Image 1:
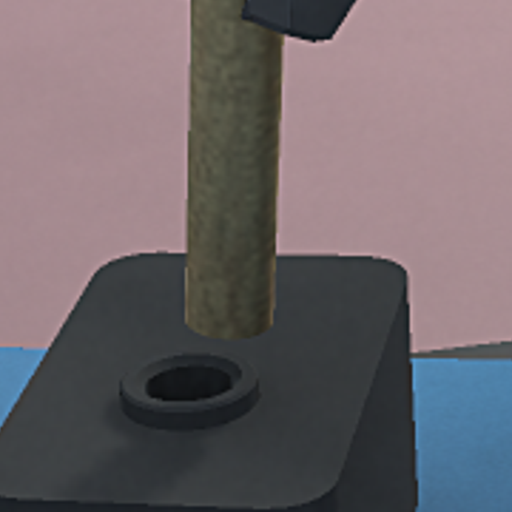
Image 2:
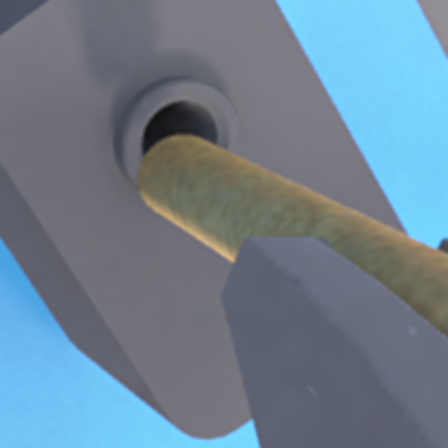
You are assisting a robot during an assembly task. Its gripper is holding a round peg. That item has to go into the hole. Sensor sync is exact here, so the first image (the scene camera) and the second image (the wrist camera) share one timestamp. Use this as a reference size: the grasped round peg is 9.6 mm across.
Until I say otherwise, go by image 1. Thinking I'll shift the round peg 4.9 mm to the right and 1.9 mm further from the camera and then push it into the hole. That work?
No. That move goes the wrong way. Swing the round peg's back end 5° to the left and 3° further from the camera, pivoting on its tip. Move the round peg 4.9 mm to the left and 1.9 mm further from the camera. Then push it straight in.
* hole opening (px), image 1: (188, 377)
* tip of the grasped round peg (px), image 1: (228, 318)
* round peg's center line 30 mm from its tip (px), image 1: (236, 59)
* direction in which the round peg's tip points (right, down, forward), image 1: [-0.01, 0.90, 0.44]
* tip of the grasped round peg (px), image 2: (179, 175)
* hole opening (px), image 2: (183, 141)
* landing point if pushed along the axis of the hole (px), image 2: (145, 162)
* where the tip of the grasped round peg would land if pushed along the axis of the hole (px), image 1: (233, 381)
